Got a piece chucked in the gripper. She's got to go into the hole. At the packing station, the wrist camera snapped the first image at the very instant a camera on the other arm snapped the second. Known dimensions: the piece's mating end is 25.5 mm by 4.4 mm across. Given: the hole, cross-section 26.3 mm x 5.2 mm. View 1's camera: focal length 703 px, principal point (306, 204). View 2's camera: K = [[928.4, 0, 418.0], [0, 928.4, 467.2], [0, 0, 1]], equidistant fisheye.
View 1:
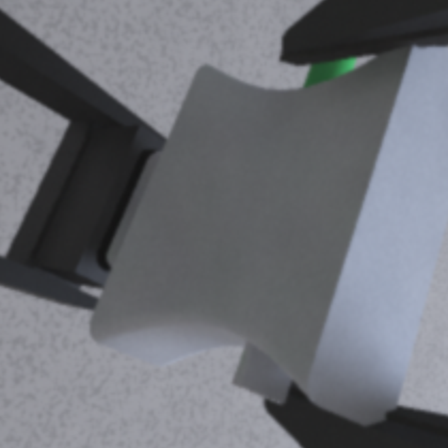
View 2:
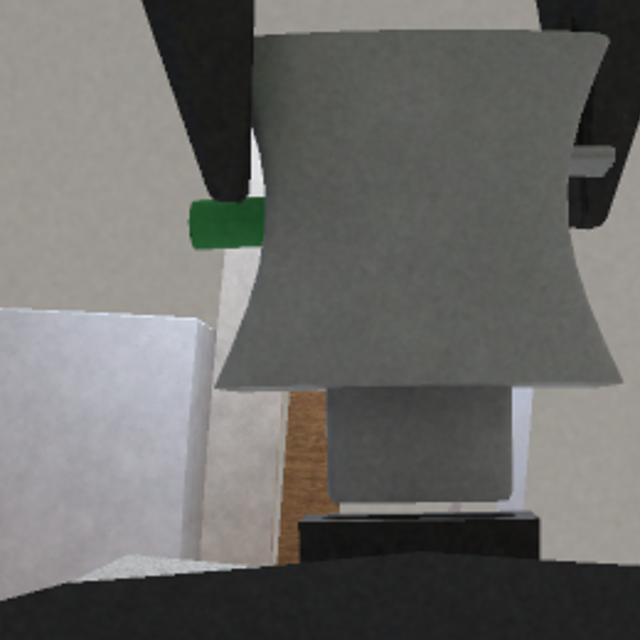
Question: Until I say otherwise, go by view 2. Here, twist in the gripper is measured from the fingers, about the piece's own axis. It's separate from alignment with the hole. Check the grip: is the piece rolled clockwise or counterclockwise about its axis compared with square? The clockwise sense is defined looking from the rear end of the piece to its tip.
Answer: Clockwise

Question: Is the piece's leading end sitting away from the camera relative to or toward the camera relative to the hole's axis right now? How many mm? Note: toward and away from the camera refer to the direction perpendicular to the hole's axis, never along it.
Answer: Away, 0.1 mm

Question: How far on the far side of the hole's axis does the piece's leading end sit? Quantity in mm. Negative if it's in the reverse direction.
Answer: 0.1
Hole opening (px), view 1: (130, 207)
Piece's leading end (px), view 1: (136, 209)
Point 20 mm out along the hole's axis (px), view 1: (194, 210)
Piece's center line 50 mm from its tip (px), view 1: (329, 218)
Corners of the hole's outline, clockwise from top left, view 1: (145, 145), (164, 157), (115, 272), (94, 262)
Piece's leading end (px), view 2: (420, 501)
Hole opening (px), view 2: (419, 516)
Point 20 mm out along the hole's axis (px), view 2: (417, 370)
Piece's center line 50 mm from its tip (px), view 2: (415, 145)
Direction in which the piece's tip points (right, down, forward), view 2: [0.01, 1.00, 0.05]
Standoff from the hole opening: 2.1 mm
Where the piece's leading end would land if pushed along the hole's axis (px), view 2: (420, 516)
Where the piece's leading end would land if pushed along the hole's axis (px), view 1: (130, 209)
